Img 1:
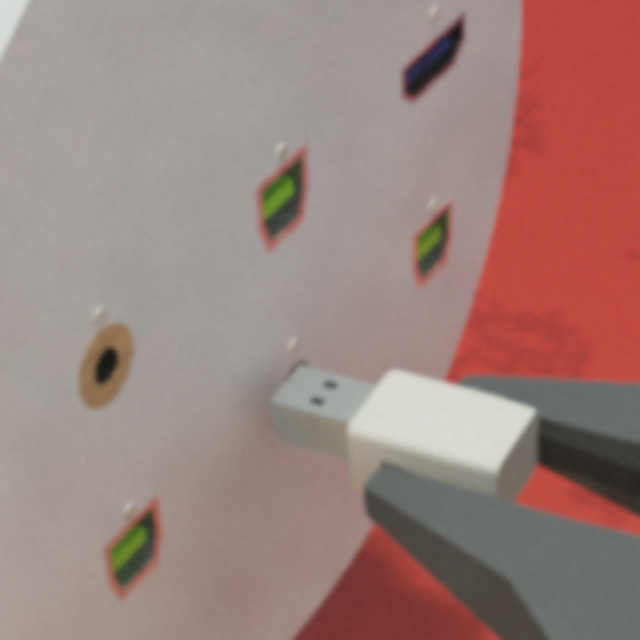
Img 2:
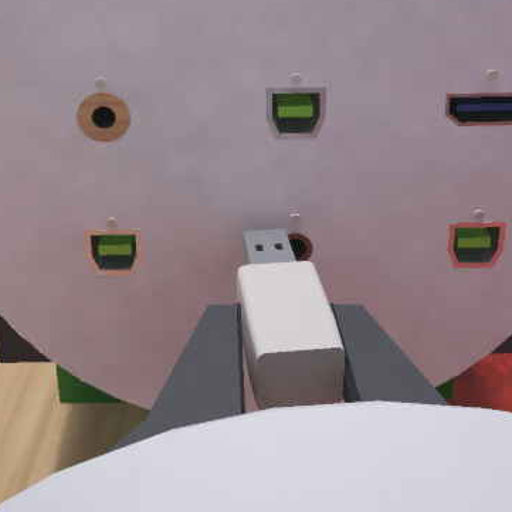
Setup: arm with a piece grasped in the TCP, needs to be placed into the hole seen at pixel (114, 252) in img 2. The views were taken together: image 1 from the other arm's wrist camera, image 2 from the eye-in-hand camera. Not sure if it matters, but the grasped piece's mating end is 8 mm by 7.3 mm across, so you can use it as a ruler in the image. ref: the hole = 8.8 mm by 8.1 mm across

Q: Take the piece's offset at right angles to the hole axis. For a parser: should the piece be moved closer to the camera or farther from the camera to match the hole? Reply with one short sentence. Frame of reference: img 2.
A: It should be moved farther from the camera.
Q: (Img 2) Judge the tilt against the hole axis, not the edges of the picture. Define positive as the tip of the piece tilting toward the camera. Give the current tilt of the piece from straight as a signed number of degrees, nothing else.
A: -3
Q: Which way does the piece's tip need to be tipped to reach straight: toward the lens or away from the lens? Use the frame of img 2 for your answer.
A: Toward the lens, by 3°.
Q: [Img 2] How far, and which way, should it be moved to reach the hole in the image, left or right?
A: 28.7 mm left
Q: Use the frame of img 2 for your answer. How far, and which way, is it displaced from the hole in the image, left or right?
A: 28.7 mm right
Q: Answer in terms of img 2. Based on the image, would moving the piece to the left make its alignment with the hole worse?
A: No
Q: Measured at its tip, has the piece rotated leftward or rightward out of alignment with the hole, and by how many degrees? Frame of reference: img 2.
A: Leftward, 6°
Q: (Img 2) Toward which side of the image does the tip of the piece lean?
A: Left
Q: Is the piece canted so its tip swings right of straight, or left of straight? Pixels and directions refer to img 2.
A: Left
